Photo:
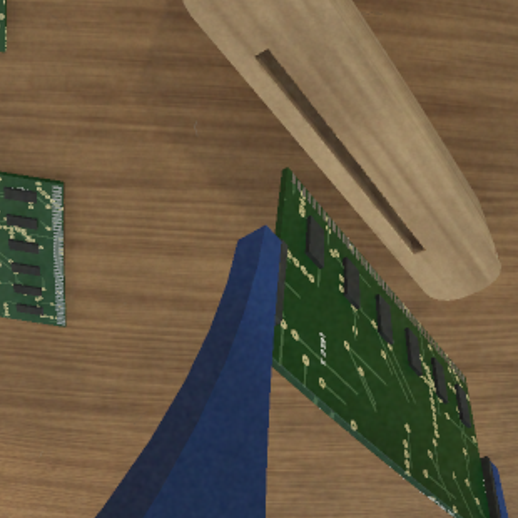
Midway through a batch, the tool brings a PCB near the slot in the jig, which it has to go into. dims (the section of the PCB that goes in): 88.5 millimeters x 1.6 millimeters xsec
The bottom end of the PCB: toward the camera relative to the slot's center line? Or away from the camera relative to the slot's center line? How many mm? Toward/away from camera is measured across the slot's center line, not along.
away, 10 mm
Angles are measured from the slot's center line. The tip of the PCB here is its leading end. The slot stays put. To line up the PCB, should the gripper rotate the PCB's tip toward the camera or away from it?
Rotate the tip 10° toward the camera.
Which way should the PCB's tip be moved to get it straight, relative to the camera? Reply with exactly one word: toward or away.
toward
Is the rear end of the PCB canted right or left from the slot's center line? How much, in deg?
left, 4 deg
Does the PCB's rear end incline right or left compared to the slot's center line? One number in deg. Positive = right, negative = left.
-4
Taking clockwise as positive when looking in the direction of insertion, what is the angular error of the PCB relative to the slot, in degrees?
-3°
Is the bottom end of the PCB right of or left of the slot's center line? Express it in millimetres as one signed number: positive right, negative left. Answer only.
4
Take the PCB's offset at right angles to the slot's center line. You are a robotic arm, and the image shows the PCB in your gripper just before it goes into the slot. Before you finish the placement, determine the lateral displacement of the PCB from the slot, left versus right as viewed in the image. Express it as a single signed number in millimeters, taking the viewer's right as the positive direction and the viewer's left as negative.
+4 mm
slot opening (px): (352, 167)
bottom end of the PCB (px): (387, 289)
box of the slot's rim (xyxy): [254, 49, 424, 255]
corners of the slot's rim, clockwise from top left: (254, 57), (267, 49), (424, 250), (414, 255)
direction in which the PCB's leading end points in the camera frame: [-0.01, -0.56, 0.83]
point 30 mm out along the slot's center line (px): (365, 247)
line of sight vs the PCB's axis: 43 deg
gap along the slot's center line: 36 mm
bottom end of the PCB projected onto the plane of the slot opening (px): (369, 191)
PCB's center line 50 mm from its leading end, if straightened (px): (420, 470)
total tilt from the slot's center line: 10 deg
